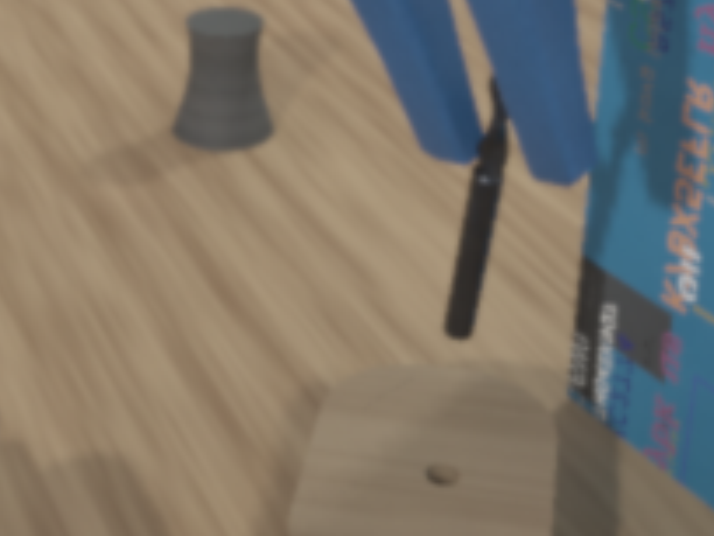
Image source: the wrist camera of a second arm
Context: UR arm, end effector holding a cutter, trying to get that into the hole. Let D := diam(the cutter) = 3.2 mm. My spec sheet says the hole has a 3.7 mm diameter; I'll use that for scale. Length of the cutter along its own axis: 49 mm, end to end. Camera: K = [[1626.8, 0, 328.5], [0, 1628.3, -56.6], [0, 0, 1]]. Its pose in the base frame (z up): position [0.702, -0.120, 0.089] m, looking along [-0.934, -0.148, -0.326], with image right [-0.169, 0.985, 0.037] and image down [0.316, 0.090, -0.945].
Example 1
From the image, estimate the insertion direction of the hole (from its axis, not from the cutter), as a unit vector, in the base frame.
[0.00, 0.00, -1.00]

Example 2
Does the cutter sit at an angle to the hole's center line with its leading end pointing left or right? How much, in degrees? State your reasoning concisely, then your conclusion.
Leading end at (457, 331)
30 mm back along its center line: (501, 102)
If it were straight, that would be at (477, 61)
The difference has a component of 26.4 px right
At about 10.64 px/mm, that's 26.4 / 10.64 = 2.5 mm
Its top leans asin(2.5 / 30) = 5° that way, so its leading end points left
=> 5 deg left

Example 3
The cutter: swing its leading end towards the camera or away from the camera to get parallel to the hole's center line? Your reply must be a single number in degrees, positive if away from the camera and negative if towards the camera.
-14

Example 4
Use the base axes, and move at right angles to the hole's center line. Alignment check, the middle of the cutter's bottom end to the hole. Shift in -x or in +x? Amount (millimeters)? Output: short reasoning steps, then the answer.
Move right ≈ -0.5 mm, along [-0.06, 1.00, 0.00]
Move away from the camera ≈ -0.4 mm, along [-1.00, -0.06, 0.00]
x: -0.5 × -0.06 + -0.4 × -1.0 = 0.4 mm
=> 0.4 mm +x

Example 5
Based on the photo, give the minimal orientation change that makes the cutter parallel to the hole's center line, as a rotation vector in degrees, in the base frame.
[6, -13, 0]
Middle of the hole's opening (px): (442, 474)
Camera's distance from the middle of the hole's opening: 18.1 cm
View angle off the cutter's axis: 45 deg
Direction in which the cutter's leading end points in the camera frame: [-0.09, 0.83, 0.54]
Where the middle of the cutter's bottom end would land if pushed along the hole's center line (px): (447, 472)
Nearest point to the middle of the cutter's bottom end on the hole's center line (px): (452, 333)
